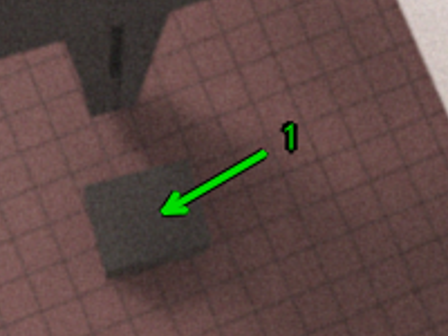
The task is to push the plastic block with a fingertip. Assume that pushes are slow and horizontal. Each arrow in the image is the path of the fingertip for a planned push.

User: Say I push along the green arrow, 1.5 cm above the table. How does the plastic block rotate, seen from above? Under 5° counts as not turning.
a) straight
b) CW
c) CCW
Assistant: a
